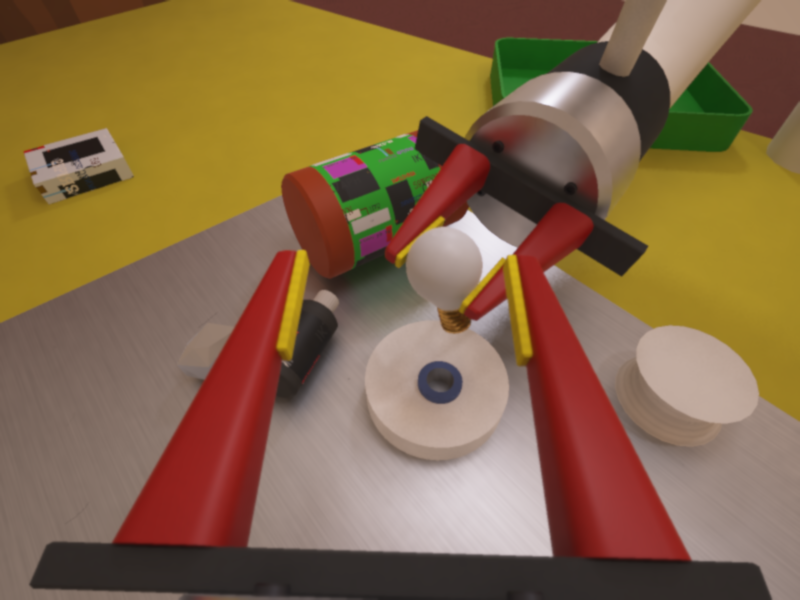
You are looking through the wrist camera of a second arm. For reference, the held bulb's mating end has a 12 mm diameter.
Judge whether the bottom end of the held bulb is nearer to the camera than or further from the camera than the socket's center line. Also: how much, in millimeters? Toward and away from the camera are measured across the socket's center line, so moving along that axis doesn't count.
nearer, 0.9 mm
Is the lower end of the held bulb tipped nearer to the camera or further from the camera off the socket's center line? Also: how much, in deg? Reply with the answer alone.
nearer, 9 deg
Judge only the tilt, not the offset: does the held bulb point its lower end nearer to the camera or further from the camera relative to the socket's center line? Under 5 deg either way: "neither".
nearer
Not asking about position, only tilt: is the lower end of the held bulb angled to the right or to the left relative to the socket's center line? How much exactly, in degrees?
right, 16 deg
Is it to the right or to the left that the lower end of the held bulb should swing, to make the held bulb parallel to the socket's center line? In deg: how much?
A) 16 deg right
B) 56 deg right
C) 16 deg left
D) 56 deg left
C
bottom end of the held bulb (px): [456, 324]
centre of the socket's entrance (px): [440, 379]
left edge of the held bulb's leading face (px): [441, 324]
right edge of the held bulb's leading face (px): [471, 323]
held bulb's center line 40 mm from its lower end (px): [437, 234]
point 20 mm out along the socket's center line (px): [443, 356]
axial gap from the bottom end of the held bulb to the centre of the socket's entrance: 45.3 mm
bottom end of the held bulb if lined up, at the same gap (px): [449, 320]
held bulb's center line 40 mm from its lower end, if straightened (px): [470, 247]
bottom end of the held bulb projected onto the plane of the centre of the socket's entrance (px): [445, 382]
